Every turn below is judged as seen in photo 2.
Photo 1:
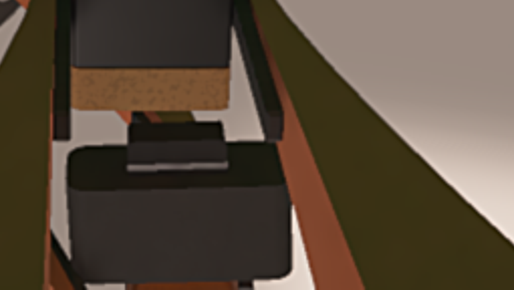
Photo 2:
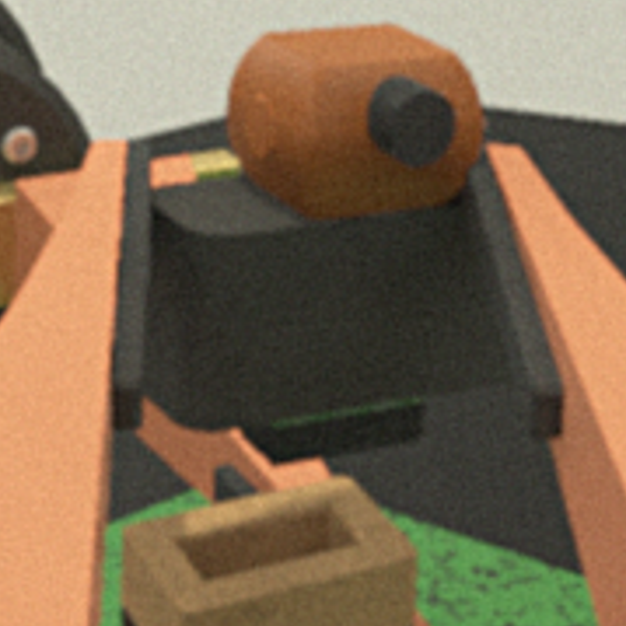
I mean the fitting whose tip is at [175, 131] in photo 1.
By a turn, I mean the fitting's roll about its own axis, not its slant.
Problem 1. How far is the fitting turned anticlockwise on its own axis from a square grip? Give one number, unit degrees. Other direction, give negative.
27
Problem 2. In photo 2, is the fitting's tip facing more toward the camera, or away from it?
away
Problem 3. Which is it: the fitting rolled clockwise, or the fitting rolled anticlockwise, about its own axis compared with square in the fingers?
anticlockwise
